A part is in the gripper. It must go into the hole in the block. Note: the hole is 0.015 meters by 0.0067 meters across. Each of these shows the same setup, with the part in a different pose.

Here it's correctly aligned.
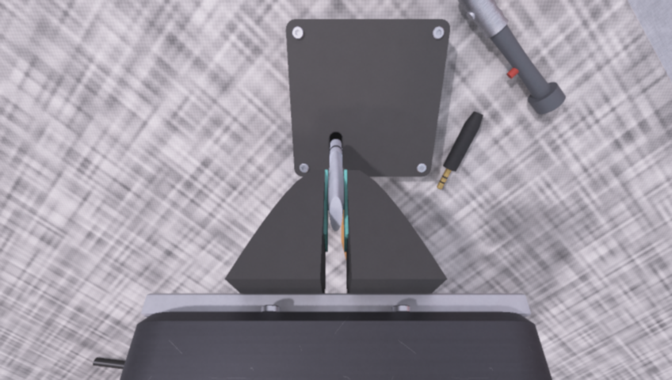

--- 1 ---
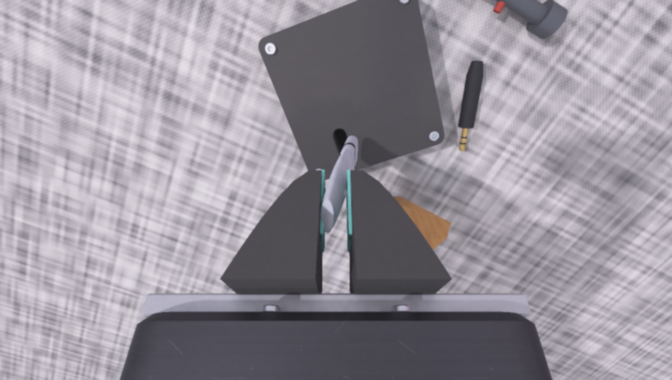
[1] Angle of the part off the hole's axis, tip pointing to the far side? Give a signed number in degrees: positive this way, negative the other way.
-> -2
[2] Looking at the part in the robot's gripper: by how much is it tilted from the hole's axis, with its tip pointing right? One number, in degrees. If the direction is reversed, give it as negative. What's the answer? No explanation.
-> 10
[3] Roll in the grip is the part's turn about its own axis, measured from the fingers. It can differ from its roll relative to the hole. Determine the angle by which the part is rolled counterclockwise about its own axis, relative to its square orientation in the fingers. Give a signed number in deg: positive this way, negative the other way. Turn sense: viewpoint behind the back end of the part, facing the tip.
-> 0
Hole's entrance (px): [342, 142]
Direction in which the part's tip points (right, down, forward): [0.17, -0.46, 0.87]

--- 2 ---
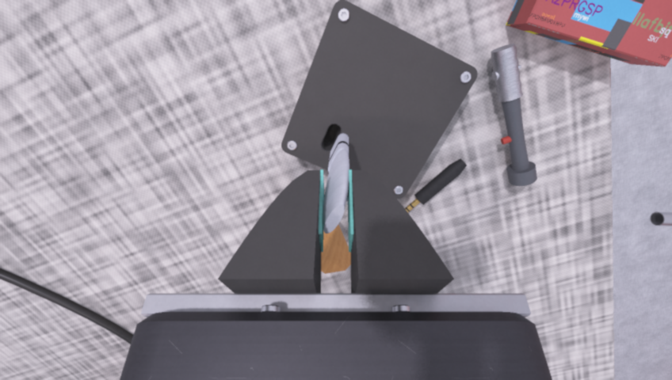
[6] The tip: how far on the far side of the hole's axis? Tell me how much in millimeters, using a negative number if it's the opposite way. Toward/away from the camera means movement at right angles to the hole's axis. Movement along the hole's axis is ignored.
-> 0.7
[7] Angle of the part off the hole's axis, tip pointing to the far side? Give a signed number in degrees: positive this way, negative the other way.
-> -4
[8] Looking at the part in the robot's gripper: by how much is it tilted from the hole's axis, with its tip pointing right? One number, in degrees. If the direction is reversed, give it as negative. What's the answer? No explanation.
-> 2
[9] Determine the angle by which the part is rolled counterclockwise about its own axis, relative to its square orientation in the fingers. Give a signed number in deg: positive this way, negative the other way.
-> -26
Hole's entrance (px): [331, 137]
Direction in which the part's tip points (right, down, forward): [0.04, -0.49, 0.87]

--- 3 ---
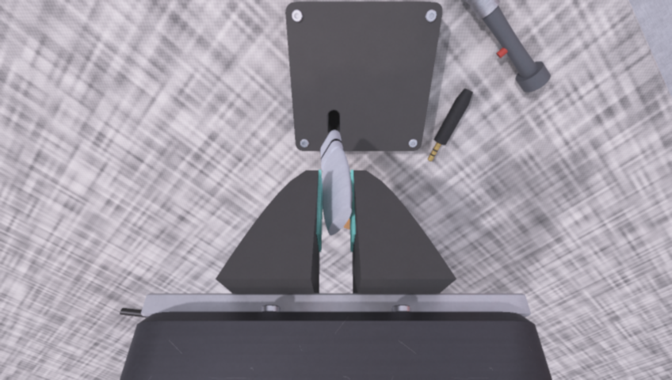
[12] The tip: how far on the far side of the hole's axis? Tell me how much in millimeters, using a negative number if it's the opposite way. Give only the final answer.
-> -0.8
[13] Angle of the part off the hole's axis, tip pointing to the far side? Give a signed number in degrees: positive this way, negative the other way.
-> 0
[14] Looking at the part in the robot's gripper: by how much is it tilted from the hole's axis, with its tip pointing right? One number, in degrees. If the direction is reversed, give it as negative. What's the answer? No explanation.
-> -4
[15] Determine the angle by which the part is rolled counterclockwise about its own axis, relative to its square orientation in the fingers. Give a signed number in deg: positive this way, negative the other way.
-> -30
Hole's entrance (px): [333, 123]
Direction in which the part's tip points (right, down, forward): [-0.06, -0.53, 0.84]

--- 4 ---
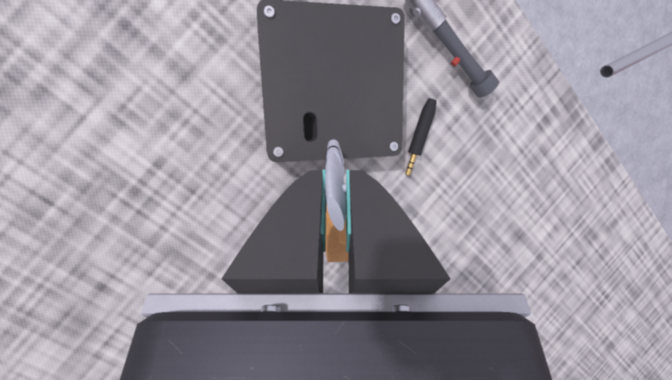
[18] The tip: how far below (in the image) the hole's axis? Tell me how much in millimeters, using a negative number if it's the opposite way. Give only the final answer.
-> 12.0
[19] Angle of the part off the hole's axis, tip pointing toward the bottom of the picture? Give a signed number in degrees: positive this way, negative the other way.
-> -13
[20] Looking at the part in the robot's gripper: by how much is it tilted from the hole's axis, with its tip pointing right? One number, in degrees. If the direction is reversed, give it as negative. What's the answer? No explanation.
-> 13
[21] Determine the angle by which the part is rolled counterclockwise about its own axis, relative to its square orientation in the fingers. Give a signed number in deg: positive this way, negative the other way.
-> 17
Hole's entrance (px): [310, 127]
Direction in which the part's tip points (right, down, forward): [0.00, -0.42, 0.91]

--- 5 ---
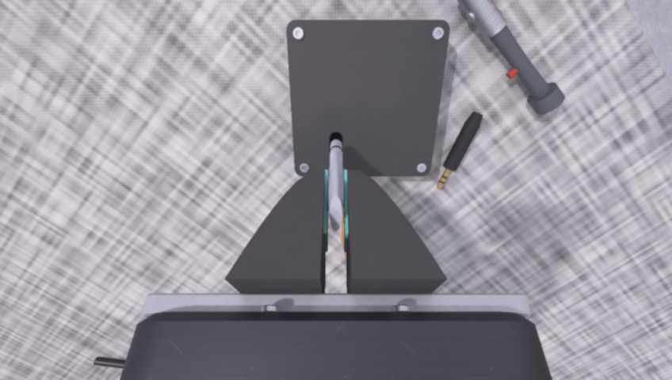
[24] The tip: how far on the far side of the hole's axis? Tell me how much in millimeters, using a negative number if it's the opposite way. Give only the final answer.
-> 0.0
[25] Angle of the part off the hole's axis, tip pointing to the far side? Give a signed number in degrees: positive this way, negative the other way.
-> 0
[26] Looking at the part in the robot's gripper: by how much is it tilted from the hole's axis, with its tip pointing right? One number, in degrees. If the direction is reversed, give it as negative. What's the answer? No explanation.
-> 0
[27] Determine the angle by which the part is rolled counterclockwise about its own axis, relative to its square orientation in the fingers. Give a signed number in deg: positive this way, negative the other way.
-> 0
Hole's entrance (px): [336, 146]
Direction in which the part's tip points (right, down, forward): [0.00, -0.41, 0.91]
